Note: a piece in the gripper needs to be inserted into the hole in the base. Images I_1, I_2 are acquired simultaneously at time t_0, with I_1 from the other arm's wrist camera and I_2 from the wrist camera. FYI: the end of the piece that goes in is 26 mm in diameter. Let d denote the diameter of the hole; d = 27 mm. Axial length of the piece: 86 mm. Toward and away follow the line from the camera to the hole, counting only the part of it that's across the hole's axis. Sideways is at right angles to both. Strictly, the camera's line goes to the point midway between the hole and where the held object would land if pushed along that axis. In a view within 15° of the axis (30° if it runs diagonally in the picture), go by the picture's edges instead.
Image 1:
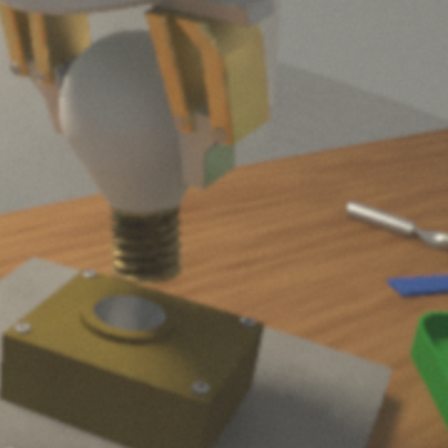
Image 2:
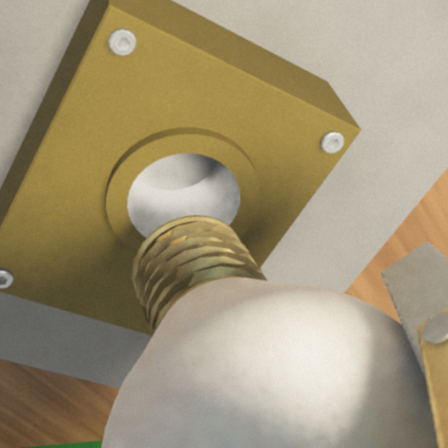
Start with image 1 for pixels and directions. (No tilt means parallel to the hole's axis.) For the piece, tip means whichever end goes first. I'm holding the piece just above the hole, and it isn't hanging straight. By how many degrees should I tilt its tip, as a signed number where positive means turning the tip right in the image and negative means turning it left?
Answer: -8°
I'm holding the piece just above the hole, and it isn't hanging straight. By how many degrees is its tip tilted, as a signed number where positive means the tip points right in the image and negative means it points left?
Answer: 8°
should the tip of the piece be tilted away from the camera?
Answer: yes
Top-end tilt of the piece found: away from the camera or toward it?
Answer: The top end is tilted 7° away from the camera.
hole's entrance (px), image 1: (129, 312)
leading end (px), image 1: (147, 273)
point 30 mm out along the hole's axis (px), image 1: (137, 237)
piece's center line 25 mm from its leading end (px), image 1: (144, 204)
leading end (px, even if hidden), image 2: (188, 263)
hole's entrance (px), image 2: (184, 202)
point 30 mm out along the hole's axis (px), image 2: (202, 285)
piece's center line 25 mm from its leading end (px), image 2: (221, 332)
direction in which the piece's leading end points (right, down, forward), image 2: [-0.30, -0.45, 0.84]
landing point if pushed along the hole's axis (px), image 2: (179, 219)
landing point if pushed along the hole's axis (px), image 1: (142, 314)
